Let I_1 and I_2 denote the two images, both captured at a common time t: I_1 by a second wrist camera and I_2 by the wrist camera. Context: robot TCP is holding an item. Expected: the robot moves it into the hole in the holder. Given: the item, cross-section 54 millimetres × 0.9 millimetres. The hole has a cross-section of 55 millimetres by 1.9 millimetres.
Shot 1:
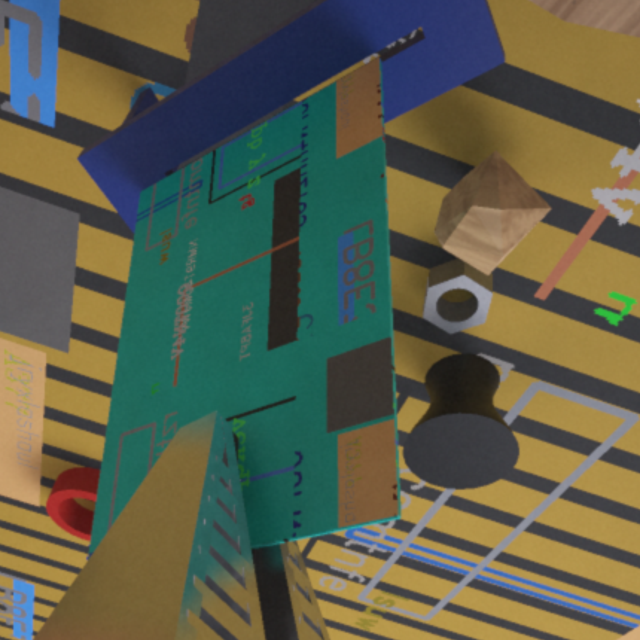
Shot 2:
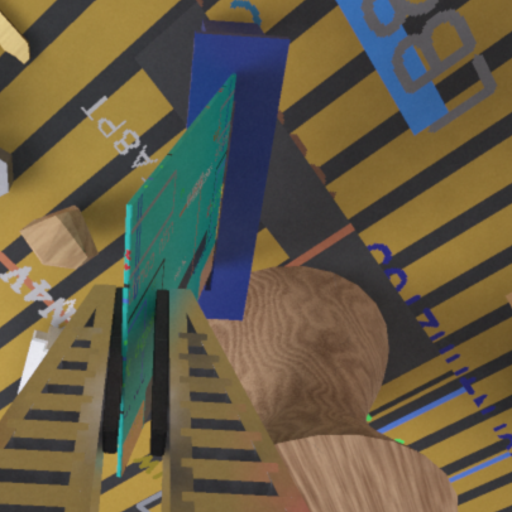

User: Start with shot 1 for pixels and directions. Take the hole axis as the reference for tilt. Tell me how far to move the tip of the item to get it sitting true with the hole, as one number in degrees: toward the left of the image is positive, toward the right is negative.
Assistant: -12°
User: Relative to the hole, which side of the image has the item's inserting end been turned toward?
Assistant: Left
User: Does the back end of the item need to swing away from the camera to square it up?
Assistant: No
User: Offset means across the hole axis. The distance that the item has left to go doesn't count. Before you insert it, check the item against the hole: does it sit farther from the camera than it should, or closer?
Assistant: Farther
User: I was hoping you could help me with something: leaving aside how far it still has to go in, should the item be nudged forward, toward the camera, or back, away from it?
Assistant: forward
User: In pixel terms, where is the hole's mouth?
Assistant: (281, 112)
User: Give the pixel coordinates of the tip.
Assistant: (249, 132)
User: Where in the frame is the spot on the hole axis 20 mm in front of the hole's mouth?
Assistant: (262, 168)
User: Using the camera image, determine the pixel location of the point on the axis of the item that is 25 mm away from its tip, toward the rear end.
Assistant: (242, 231)
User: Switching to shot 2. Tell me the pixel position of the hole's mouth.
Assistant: (218, 204)
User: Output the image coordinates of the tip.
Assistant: (221, 179)
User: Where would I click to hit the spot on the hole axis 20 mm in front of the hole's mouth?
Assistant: (224, 236)
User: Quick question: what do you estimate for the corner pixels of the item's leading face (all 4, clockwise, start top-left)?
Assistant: (232, 78), (236, 78), (212, 264), (209, 263)
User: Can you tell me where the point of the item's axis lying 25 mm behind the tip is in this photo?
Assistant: (202, 215)
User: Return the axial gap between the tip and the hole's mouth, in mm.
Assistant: 0.3
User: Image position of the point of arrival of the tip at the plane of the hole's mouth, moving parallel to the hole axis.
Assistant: (221, 179)
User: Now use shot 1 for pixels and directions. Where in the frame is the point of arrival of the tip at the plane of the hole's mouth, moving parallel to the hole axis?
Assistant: (249, 131)
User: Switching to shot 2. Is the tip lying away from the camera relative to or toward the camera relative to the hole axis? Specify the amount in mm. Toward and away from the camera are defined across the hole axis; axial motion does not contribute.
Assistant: 7.0 mm toward
